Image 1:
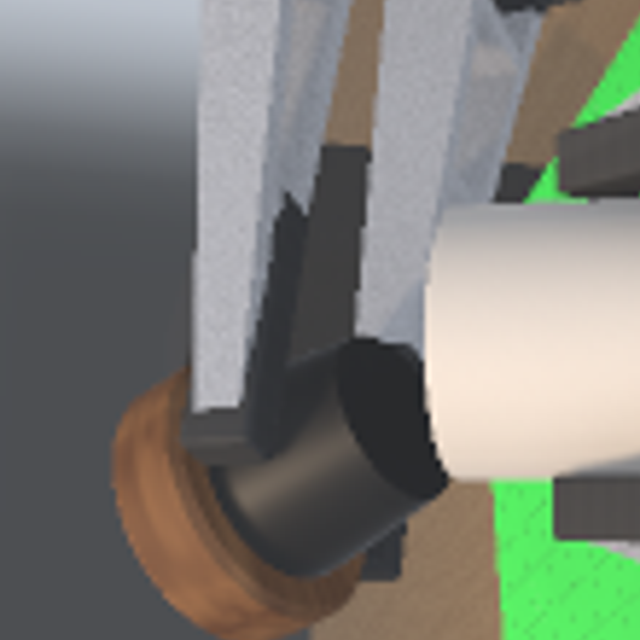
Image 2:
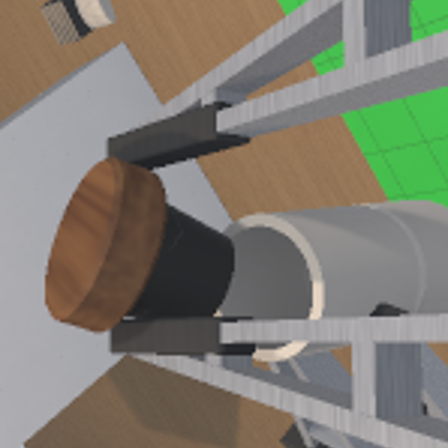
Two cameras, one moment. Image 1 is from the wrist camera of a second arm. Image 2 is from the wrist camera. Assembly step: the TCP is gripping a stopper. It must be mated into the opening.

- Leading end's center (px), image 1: (395, 416)
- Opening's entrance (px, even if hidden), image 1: (458, 343)
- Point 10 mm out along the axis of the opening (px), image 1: (355, 345)
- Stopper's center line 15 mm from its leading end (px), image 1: (279, 479)
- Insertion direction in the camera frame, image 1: [0.94, 0.00, -0.33]
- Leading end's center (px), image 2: (206, 281)
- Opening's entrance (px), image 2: (260, 288)
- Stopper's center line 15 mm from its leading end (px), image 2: (128, 254)
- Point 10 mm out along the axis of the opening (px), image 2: (217, 294)
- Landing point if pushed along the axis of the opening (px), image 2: (230, 278)
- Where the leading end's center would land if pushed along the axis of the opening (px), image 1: (456, 416)
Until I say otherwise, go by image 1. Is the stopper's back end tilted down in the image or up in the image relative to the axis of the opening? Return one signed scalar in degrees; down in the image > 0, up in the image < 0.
25
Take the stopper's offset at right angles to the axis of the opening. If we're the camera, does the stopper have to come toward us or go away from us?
away from us
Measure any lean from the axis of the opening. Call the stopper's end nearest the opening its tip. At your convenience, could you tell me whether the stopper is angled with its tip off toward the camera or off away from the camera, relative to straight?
Toward
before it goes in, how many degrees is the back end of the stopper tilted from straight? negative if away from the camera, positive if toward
-16°
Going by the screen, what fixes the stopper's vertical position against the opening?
Bring it higher
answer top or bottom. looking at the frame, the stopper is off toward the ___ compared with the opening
bottom
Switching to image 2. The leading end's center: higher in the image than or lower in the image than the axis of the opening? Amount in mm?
2.5 mm higher
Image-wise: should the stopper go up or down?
Down
